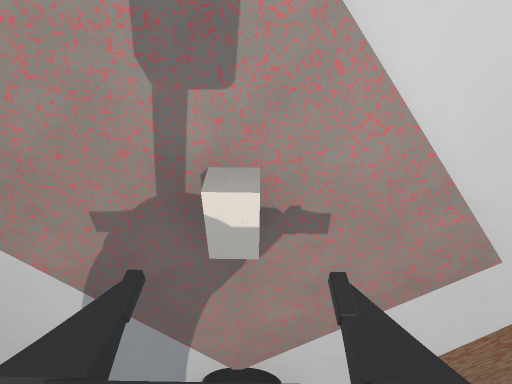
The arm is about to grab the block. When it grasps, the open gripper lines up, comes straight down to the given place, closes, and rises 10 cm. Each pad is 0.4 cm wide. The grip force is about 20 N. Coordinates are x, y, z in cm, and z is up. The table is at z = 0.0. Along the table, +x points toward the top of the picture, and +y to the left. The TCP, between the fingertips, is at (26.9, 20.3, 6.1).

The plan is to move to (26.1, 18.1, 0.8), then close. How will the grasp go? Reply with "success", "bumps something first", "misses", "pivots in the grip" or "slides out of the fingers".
bumps something first

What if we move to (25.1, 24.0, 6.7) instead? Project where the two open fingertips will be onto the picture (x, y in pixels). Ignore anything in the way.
(65, 311) and (239, 313)

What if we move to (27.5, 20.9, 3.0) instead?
(150, 214) and (305, 215)

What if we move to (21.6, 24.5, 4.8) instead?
(98, 316) and (234, 318)
